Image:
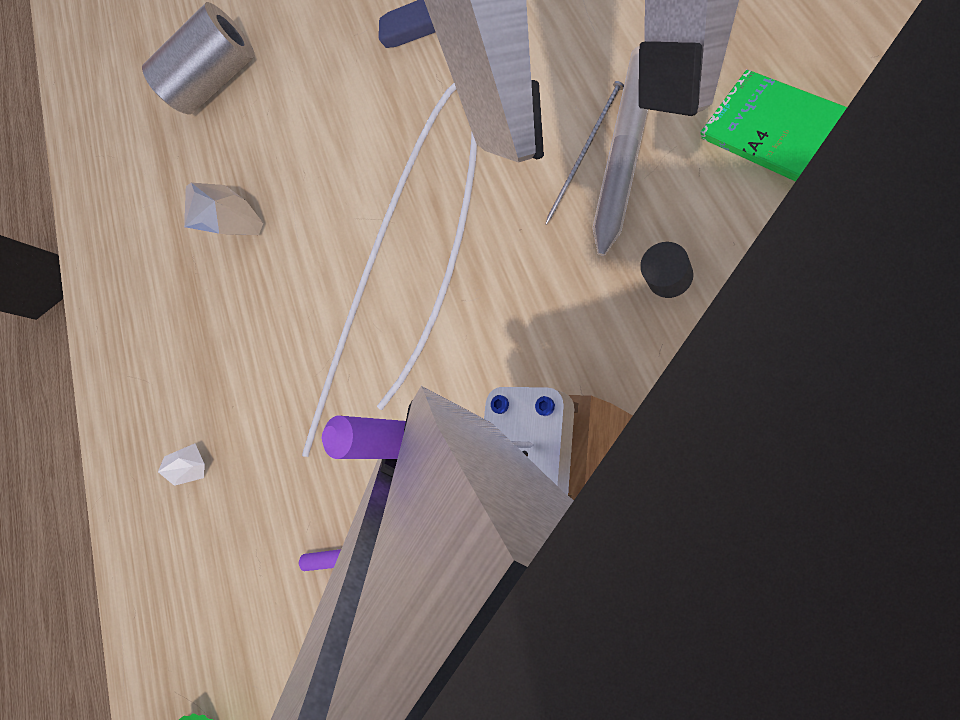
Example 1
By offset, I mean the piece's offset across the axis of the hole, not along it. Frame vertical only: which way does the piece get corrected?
Toward the bottom
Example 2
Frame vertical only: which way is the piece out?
Toward the top
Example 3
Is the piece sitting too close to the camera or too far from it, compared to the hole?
Too close
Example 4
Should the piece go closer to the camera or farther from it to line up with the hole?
Farther
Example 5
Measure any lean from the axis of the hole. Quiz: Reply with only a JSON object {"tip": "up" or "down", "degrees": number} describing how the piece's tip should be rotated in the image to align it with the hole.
{"tip": "down", "degrees": 4}
